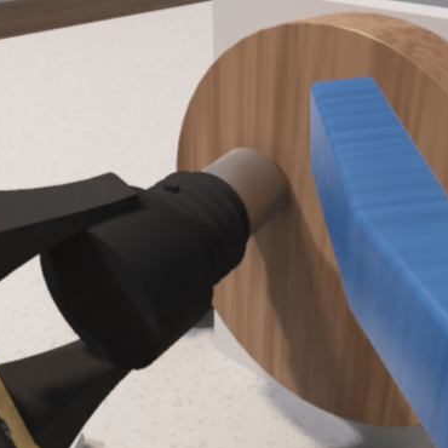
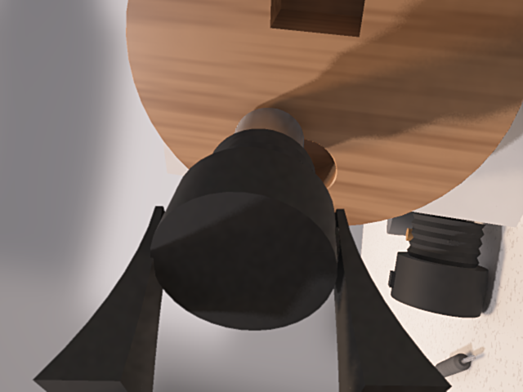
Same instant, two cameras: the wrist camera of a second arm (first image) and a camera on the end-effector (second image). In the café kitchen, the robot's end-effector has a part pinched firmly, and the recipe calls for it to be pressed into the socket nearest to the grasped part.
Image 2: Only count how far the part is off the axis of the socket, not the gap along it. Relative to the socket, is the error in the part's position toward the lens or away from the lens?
Toward the lens

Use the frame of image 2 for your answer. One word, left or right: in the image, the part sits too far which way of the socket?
left

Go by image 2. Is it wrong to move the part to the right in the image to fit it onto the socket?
No

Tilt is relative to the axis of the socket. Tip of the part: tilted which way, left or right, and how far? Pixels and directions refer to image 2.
5° to the left

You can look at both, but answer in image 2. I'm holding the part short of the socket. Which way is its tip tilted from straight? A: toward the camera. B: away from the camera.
B
